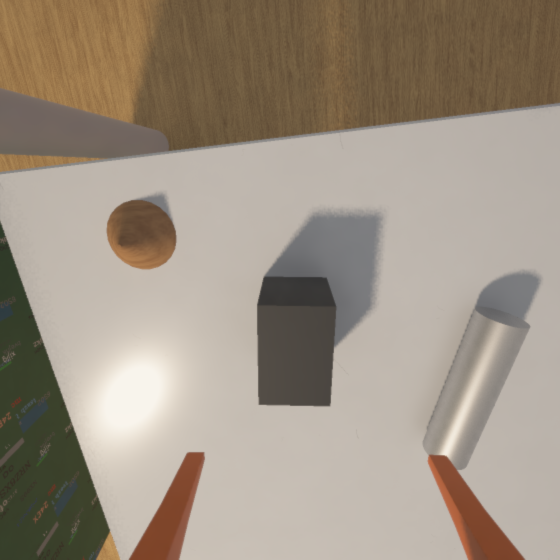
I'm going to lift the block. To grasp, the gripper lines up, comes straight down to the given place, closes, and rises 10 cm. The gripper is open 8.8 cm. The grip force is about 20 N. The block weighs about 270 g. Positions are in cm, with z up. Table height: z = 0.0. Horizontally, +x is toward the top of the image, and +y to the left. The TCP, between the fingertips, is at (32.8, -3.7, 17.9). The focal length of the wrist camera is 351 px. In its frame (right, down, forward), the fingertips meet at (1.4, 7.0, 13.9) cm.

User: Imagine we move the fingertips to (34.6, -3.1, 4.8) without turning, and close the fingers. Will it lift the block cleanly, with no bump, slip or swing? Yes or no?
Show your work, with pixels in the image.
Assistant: Open fingertips: (236, 296) and (356, 296)
Their height above the table: 4.8 cm
Way in: clear.
The fingers overlap it by 1.9 cm from their tips.
Width at the pads: 5.4 cm
Once gripped, the pads press on it head-on.
Weight: about 270 g
Center of mass: (294, 337), 4.0 cm horizontally from the middle of where it's gripped
The pads can hold that.
Answer: Yes
